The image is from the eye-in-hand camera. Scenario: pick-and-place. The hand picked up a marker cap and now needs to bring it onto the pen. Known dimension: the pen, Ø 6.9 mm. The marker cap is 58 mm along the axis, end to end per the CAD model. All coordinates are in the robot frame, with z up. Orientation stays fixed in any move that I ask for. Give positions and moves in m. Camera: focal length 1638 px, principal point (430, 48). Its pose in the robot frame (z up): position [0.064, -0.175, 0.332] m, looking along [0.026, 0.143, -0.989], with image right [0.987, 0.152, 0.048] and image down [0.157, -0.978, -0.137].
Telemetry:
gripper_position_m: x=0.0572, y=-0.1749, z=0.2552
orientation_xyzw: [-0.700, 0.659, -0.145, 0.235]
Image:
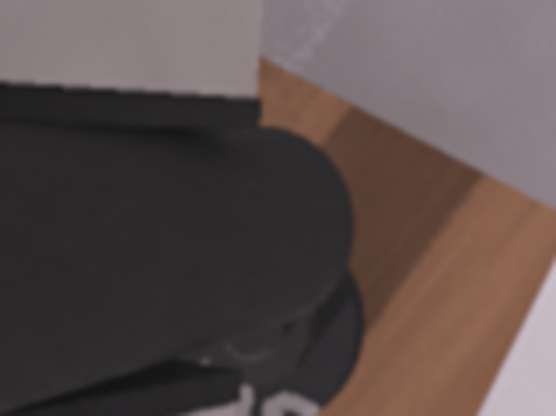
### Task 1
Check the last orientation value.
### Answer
[-0.700, 0.659, -0.145, 0.235]
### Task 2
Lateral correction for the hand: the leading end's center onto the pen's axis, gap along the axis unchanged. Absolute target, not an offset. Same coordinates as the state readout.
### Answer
x=0.0573, y=-0.1810, z=0.2552
